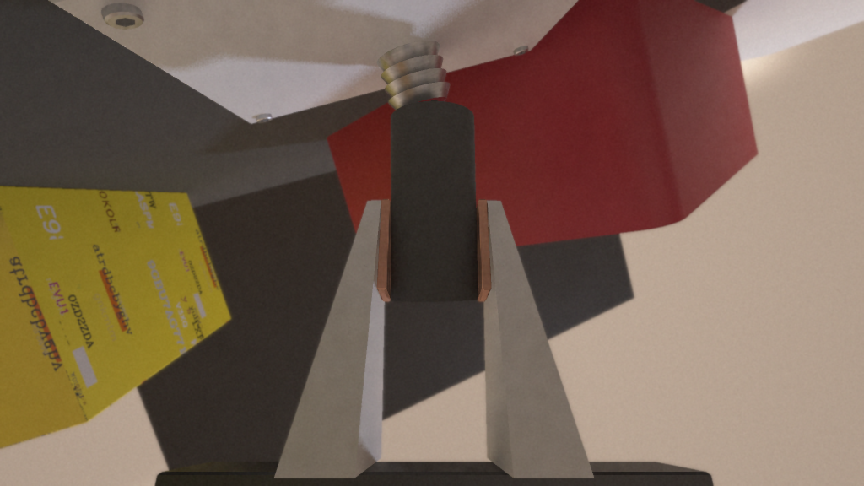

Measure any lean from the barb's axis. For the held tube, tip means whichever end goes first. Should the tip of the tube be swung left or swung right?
It should be swung left.
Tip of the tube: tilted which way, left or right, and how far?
14° to the right
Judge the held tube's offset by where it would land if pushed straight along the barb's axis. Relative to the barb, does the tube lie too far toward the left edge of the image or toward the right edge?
It lies too far toward the right edge.
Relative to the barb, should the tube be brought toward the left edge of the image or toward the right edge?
It should be brought toward the left edge.
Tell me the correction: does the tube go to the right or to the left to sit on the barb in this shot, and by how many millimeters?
To the left, 1.6 millimeters
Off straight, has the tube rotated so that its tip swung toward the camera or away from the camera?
Away from the camera
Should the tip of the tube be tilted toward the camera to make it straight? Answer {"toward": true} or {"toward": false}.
{"toward": true}
